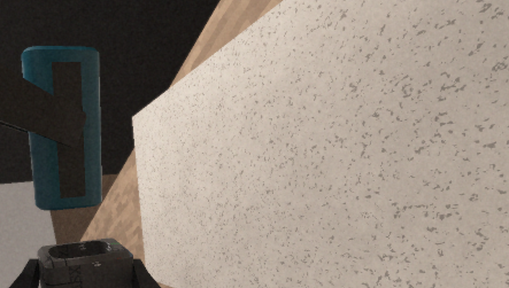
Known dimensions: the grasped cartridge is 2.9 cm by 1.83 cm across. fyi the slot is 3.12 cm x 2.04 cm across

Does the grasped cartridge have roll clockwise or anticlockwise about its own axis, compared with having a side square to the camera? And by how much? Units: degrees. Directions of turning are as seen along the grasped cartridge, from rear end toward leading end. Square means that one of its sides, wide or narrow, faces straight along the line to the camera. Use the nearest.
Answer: 12.8 degrees anticlockwise

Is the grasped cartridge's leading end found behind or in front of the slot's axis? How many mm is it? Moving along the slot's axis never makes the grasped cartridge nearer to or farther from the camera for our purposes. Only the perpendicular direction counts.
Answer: 4.6 mm in front

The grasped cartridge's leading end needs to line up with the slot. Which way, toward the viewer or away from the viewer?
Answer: Away

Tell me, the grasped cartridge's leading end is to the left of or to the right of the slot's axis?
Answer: Left

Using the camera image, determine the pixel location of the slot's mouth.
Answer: x=80, y=249

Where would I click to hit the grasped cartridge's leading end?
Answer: x=68, y=205

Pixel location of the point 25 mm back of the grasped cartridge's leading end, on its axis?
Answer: x=65, y=145

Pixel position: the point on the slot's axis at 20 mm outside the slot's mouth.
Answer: x=79, y=207

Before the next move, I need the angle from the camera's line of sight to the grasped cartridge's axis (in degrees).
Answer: 78.4

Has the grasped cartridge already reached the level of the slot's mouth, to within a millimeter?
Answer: No

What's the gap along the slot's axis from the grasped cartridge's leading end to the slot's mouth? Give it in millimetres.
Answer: 22.4 mm

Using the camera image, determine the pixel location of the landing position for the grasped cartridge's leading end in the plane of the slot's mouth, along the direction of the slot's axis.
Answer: x=71, y=252

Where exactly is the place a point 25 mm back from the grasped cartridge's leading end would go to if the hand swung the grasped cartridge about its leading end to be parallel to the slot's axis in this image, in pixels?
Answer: x=65, y=145
